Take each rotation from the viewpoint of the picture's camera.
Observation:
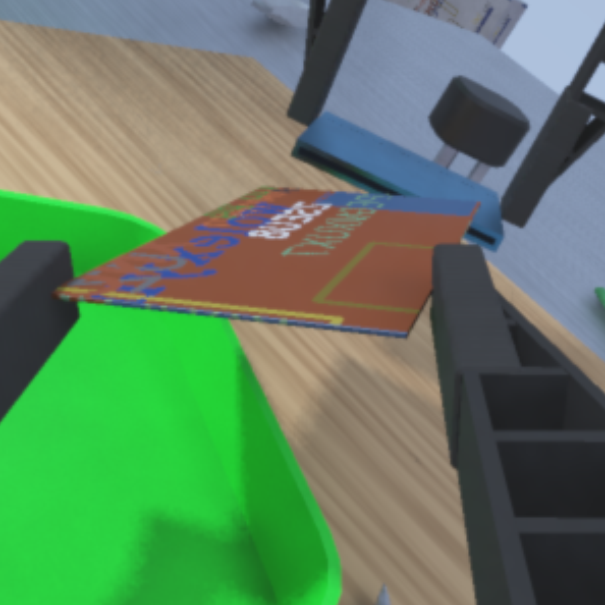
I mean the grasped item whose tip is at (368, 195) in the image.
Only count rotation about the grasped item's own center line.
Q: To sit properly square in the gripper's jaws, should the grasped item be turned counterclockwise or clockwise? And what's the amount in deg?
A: 1° counterclockwise

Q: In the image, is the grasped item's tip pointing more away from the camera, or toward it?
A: away

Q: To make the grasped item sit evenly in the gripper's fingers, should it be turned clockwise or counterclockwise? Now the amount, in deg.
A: 1° counterclockwise
